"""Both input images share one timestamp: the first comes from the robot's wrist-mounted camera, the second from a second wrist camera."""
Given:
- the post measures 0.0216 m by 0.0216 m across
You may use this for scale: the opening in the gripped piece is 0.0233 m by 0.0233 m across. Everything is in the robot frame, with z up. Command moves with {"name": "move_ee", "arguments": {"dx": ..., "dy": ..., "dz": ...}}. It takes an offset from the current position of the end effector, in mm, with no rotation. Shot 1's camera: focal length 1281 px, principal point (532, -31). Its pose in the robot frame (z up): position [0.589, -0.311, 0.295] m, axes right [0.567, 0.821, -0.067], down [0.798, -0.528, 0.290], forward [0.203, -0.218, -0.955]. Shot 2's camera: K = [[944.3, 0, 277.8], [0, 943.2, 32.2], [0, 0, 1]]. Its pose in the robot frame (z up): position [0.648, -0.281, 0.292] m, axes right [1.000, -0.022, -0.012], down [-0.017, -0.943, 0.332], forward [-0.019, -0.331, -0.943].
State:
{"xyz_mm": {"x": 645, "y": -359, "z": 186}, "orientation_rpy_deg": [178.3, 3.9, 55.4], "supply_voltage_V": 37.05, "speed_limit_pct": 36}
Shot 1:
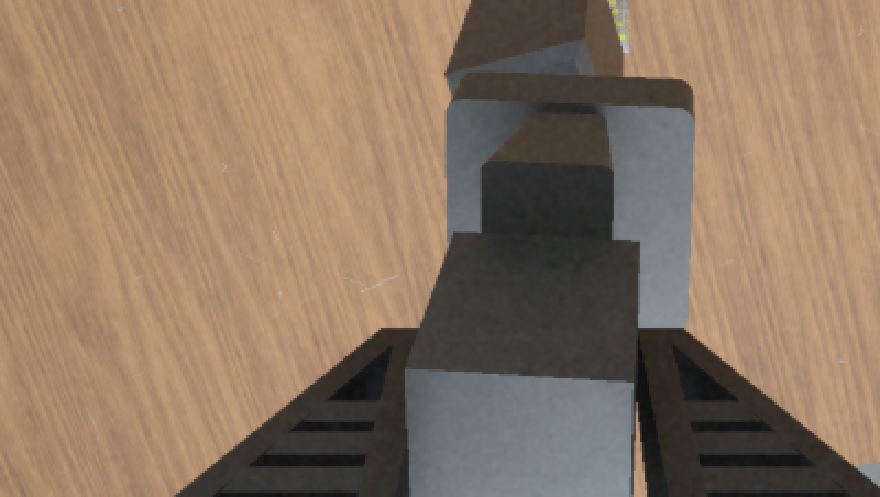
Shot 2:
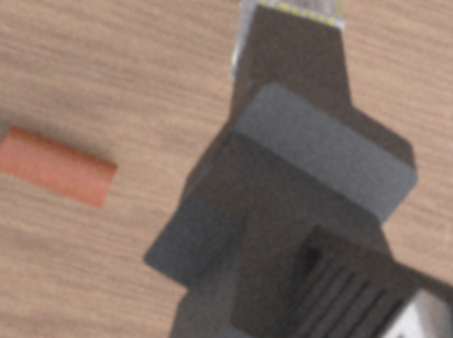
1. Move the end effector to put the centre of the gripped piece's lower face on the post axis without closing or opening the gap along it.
{"name": "move_ee", "arguments": {"dx": -2, "dy": -6, "dz": 0}}
